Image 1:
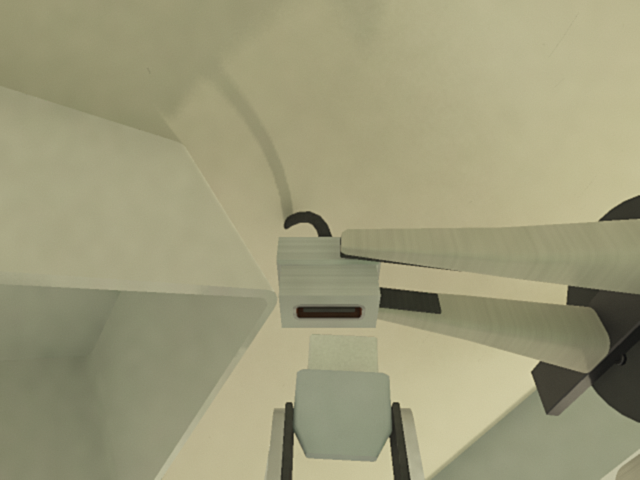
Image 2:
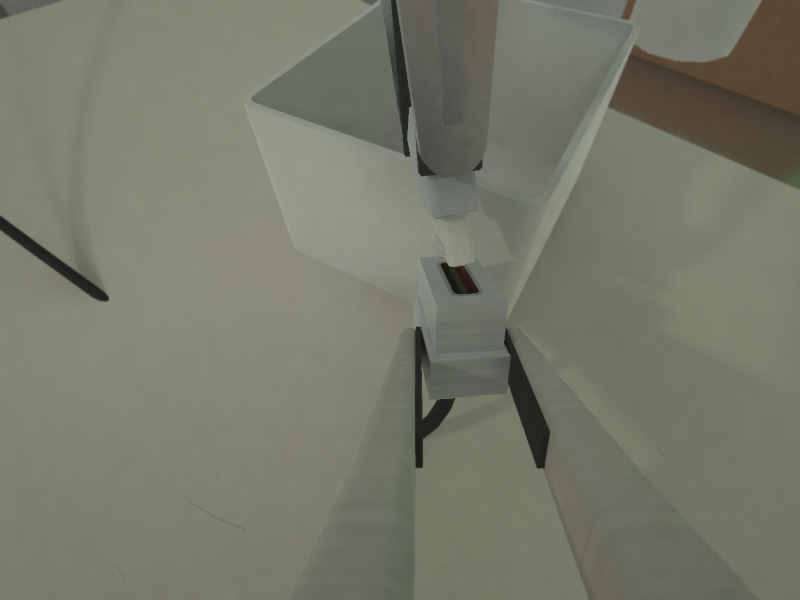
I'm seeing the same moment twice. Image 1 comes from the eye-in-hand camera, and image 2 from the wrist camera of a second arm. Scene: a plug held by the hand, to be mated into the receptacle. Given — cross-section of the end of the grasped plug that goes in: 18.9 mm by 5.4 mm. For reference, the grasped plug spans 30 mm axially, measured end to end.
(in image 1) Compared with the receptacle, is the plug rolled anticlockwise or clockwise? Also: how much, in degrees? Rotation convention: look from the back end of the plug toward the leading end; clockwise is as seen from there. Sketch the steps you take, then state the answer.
Across its leading end, its midline runs from [309, 337] to [376, 340]
Matched to the receptacle, that would run from [309, 337] to [376, 340]
So it's rolled about 0°
Answer: 0°
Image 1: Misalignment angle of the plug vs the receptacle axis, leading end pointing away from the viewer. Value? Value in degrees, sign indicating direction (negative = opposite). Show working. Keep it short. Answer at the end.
If it were straight, the plug would be seen about 55° from end-on
It's seen about 66° from end-on
Its back end leans 66 - 55 = 11° away from the viewer, so its leading end points toward the viewer
Answer: -11
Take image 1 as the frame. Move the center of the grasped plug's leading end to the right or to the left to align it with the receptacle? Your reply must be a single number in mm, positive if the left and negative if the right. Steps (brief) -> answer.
Leading end at [343, 339], receptacle at [329, 312]
Gap along the axis ≈ 7.7 mm
Pushed straight in, it lands at [342, 317]
Its miss has a component of 13.0 px to the right
Scale that way ≈ 3.4 px/mm
Offset = 13.0 / 3.4 = 3.8 mm
Answer: 3.8
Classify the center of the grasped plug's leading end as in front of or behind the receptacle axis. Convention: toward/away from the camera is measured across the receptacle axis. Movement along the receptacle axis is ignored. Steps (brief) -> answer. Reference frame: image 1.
Image 1: leading end at [343, 339], receptacle at [329, 312]
Image 2: leading end at [453, 252], receptacle at [458, 276]
Let g be the gap along the axis, d the offset away from image 1's camera, and s the offset to the right in image 1
s ≈ 3.8 mm
In image 1 it looks 7.4 mm out along the axis: 0.78 g + 0.62 d - 0.01 s = 7.4
In image 2 it looks -1.2 mm across the axis (right is positive): -0.96 d + 0.27 s = -1.2
Solving: g = 7.7 mm, d = 2.3 mm
Answer: Behind
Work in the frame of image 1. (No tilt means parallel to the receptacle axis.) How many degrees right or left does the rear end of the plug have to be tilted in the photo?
3° right.
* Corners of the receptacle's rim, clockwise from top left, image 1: [295, 306], [362, 306], [361, 318], [296, 318]
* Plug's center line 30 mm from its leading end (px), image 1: [341, 455]
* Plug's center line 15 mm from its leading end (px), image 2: [442, 183]
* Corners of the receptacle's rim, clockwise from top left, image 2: [439, 263], [461, 261], [480, 293], [454, 294]
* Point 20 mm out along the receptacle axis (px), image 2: [462, 191]
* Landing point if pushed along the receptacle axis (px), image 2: [452, 284]
